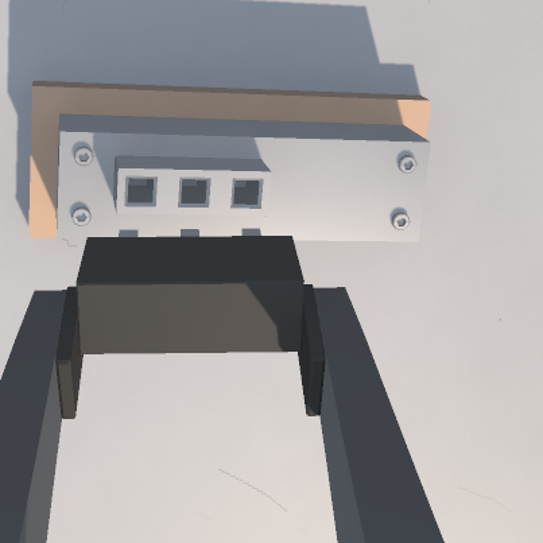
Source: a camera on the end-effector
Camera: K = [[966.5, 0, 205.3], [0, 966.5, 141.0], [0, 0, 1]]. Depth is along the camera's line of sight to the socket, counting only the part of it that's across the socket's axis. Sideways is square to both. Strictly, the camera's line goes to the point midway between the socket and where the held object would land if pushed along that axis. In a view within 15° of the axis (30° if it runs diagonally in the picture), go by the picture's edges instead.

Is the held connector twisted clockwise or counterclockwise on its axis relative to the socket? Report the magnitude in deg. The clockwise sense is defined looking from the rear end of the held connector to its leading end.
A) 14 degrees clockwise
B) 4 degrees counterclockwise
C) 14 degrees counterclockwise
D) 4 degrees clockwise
B
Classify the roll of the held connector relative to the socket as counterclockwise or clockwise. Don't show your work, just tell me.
Counterclockwise
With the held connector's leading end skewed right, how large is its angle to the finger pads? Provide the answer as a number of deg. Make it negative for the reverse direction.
0
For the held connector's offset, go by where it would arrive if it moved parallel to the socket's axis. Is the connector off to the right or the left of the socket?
It's off to the left.
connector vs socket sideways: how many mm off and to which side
5 mm, left
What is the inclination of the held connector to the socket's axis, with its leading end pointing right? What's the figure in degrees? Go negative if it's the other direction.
+8
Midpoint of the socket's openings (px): (194, 192)
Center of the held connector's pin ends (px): (189, 237)
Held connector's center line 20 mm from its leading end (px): (190, 281)
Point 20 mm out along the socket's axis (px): (208, 221)
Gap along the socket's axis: 26 mm
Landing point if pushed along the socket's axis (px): (173, 198)
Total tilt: 8 degrees
